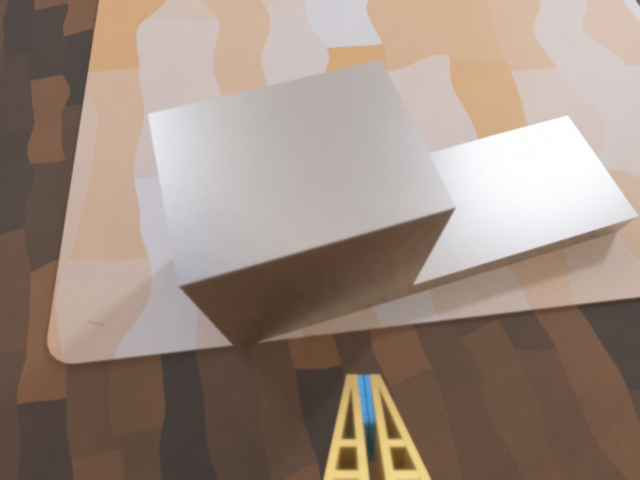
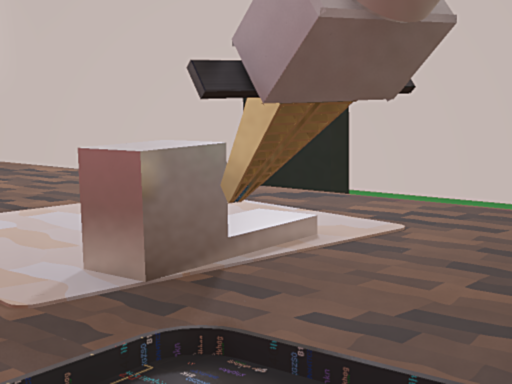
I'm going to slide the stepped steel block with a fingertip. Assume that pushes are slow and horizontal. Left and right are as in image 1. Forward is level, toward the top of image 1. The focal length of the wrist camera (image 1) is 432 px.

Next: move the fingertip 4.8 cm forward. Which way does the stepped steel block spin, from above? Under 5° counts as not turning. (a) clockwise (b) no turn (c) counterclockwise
b
